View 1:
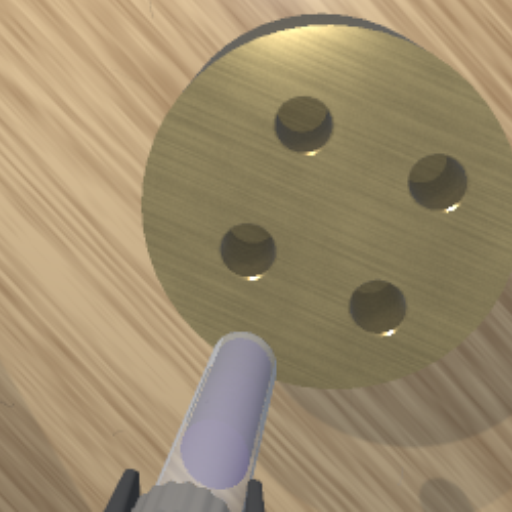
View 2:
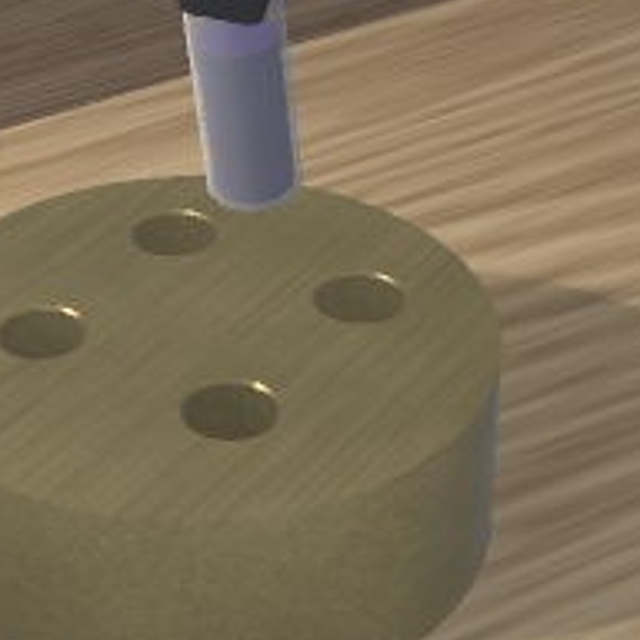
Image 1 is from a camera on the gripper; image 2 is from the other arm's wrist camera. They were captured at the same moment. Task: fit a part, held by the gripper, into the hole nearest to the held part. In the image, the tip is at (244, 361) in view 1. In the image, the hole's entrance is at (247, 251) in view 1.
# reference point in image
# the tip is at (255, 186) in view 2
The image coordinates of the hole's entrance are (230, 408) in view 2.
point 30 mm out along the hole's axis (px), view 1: (240, 308)
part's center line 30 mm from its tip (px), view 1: (213, 459)
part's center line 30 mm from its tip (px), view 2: (235, 29)
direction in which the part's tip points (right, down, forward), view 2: [0.19, 0.81, 0.56]
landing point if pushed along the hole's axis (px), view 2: (259, 405)
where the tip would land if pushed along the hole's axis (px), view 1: (254, 266)
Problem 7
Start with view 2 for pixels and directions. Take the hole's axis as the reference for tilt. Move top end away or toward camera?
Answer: away
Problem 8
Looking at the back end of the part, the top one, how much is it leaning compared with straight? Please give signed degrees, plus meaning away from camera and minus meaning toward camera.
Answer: -6°
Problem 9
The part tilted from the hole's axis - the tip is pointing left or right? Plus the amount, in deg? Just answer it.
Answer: right, 5°
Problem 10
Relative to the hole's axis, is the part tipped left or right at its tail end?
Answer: left
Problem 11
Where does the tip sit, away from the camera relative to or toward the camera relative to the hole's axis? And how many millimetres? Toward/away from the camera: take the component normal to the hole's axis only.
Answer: away, 1.1 mm
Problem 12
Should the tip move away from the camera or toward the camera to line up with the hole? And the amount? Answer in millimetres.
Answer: toward, 1.1 mm
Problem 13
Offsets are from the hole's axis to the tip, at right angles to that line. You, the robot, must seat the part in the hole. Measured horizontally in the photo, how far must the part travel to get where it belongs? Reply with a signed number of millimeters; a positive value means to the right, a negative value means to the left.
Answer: -4.9 mm
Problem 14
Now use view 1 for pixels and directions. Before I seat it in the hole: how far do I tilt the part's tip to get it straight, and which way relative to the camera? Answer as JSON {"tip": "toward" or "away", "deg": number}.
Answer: {"tip": "toward", "deg": 3}
